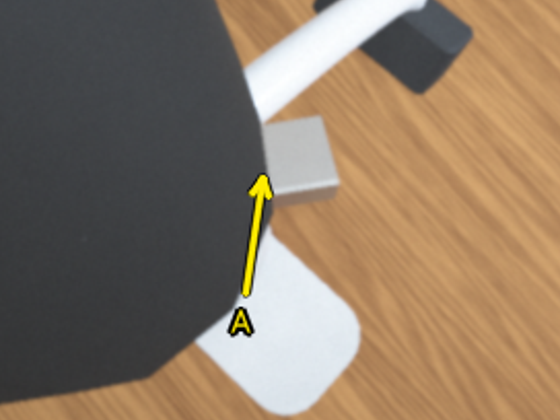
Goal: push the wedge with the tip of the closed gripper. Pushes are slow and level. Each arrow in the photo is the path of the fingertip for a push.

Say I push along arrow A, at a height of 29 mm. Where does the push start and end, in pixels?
From (245, 293) to (263, 178)

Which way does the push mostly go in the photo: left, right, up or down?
up

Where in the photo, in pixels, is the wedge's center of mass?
(286, 170)

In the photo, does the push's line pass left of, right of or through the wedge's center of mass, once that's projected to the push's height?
Left of it

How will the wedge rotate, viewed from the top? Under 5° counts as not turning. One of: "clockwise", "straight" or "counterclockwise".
clockwise
